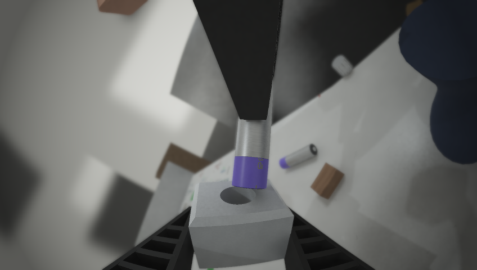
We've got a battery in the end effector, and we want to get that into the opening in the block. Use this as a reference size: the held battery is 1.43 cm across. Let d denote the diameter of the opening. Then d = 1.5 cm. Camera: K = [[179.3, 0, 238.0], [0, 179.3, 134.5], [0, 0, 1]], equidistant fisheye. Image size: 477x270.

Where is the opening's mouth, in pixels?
(237, 194)

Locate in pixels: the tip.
(249, 187)

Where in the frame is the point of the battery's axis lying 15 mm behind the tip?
(252, 150)

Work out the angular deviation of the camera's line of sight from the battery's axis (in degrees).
85

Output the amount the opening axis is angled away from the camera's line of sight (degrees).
58

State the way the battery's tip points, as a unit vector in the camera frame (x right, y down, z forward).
[-0.10, 0.97, -0.20]

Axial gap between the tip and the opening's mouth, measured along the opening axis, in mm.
3.8 mm

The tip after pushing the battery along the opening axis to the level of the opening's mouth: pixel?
(248, 195)

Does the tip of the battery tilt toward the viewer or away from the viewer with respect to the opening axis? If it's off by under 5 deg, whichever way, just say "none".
toward

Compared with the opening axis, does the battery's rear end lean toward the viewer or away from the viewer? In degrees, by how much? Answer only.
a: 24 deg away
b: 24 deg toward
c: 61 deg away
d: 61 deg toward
a

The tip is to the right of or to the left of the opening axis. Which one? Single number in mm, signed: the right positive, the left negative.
4.6

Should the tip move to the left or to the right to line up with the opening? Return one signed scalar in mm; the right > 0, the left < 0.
-4.6

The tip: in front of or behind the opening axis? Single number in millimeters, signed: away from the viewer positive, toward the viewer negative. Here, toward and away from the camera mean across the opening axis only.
-0.5

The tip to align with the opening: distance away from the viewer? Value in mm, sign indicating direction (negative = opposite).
0.5

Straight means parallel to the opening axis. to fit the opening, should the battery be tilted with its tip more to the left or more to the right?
right

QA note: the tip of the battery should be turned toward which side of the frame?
Right
